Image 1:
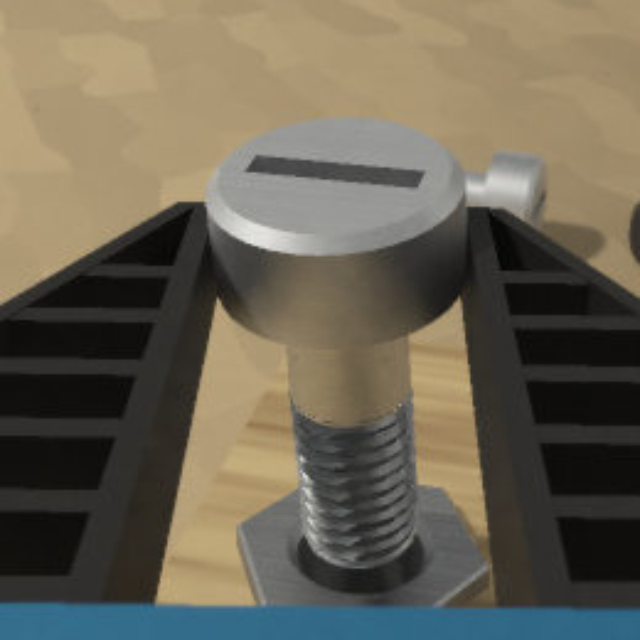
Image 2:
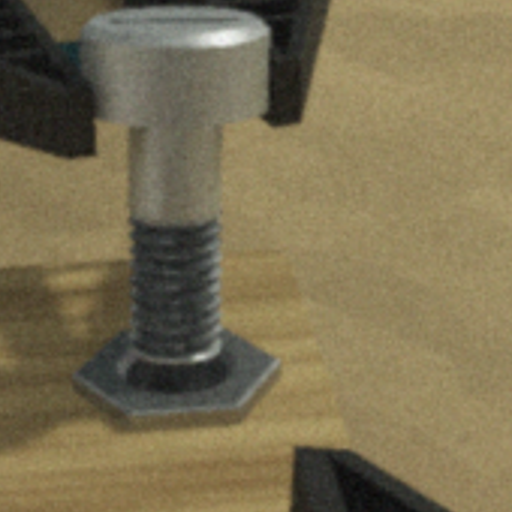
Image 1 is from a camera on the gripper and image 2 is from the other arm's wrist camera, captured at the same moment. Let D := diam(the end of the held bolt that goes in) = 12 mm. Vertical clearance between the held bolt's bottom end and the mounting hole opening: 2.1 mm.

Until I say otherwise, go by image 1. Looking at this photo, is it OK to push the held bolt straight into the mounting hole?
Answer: Not yet. Swing the held bolt's top 4° to the right and 7° further from the camera, pivoting on its tip. Then slide it straight in.

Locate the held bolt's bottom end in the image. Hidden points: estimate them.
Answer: (361, 528)

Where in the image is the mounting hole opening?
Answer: (360, 543)

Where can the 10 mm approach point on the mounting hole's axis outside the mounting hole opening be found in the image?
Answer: (362, 462)

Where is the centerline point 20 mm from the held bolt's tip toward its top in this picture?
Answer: (349, 373)

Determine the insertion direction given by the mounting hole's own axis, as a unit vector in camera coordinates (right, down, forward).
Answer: [-0.03, 0.93, 0.37]

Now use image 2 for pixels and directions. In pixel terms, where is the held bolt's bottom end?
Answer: (175, 350)

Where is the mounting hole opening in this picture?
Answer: (176, 365)

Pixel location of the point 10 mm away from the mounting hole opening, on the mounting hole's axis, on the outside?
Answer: (173, 295)

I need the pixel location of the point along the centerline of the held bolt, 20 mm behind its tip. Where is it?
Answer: (175, 199)

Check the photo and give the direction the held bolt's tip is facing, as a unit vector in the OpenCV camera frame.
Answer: [0.01, 0.94, 0.34]

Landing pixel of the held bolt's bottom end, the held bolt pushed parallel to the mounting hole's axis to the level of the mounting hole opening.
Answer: (176, 365)

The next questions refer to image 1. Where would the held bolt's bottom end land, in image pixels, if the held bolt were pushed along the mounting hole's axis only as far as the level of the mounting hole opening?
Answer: (360, 544)
